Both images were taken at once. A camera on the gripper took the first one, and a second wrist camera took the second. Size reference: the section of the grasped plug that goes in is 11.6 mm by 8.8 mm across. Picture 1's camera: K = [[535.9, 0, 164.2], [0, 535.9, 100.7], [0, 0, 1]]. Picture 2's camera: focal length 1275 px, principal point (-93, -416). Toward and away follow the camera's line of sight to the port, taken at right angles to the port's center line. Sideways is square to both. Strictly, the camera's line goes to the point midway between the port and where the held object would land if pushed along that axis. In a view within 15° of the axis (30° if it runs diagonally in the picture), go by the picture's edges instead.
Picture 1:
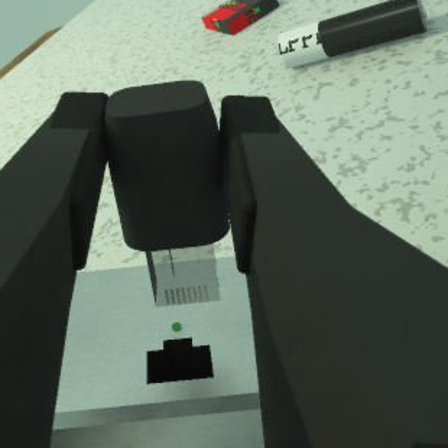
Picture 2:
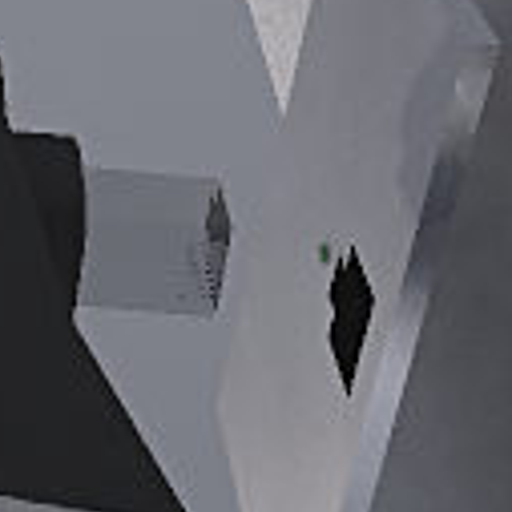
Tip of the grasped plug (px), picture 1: (187, 291)
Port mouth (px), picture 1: (179, 363)
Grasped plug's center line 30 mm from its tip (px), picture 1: (164, 149)
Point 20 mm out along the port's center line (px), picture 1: (168, 280)
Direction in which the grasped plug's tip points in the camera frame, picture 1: [0.14, 0.91, 0.39]
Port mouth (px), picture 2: (350, 319)
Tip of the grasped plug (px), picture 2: (217, 247)
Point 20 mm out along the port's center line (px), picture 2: (154, 295)
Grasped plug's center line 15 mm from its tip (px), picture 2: (73, 234)
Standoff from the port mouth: 13.2 mm
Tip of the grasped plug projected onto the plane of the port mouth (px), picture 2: (344, 263)
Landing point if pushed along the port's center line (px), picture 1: (193, 344)
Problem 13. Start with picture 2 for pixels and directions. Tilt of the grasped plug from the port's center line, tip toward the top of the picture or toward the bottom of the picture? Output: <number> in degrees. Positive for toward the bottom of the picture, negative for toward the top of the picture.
-2
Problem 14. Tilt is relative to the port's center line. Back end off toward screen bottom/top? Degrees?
Toward screen bottom, 2°
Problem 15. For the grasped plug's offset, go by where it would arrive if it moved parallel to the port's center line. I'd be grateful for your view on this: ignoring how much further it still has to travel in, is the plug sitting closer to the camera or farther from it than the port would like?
farther
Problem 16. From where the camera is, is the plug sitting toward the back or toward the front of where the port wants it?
back
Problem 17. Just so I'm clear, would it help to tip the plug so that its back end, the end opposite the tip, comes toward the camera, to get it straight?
Yes
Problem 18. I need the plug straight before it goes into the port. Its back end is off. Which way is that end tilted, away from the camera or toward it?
Away from the camera.
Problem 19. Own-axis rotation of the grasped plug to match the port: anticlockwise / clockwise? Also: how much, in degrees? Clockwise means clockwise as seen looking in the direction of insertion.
Anticlockwise, 2°
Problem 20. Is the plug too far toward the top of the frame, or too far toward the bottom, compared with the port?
Too far toward the top
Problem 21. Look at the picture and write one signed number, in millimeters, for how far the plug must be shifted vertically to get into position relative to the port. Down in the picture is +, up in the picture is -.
+5.1 mm
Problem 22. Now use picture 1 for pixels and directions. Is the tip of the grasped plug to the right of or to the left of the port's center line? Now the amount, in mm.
Right, 3.2 mm
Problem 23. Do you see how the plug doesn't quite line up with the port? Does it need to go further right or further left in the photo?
It needs to go further left.
